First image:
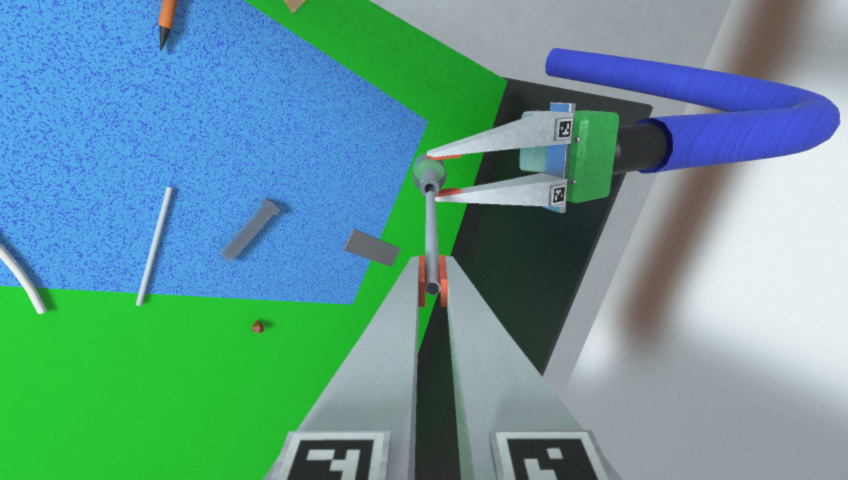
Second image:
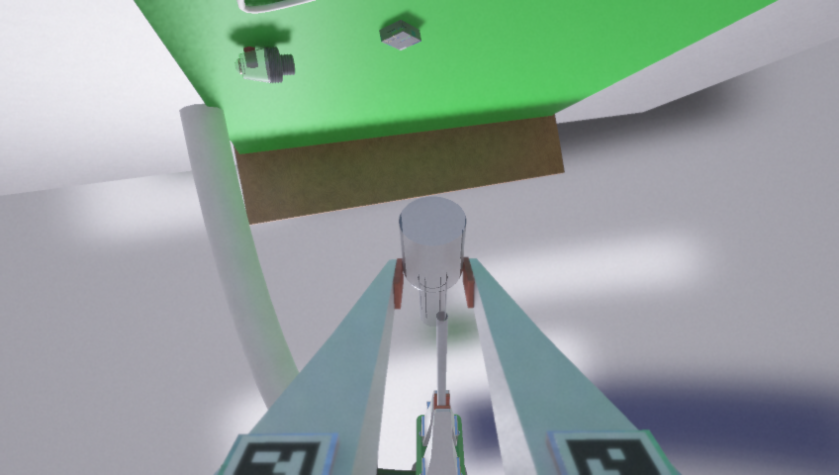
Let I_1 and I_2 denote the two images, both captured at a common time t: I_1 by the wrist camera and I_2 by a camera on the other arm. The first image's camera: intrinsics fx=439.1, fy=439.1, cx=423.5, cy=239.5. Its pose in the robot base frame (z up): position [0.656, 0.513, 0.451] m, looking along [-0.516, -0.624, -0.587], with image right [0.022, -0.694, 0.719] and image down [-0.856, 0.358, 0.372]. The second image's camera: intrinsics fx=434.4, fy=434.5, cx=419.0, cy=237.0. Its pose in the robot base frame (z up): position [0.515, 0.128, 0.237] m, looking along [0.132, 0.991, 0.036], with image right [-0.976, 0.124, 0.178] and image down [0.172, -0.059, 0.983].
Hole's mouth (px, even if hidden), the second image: (433, 315)
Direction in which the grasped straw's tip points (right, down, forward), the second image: [-0.04, -0.65, -0.76]
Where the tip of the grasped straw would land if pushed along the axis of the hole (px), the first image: (430, 195)
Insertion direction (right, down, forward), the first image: [0.00, -0.35, 0.94]
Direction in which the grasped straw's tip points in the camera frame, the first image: [0.01, -0.36, 0.93]
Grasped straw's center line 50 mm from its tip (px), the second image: (441, 362)
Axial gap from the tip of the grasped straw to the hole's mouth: 0 mm
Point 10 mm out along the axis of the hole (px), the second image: (433, 326)

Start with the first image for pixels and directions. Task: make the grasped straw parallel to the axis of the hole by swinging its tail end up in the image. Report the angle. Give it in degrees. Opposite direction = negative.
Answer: 1
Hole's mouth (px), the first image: (429, 188)
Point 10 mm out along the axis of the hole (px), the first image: (430, 192)

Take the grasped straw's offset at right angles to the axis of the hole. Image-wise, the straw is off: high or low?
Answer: Low

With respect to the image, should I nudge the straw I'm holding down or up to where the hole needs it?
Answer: up
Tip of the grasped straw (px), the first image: (430, 195)
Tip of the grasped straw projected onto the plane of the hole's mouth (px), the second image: (442, 315)
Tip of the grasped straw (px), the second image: (442, 316)

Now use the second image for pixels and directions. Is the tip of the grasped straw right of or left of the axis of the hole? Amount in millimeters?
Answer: Right, 4 mm

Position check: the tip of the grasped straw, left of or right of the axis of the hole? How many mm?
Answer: Right, 4 mm
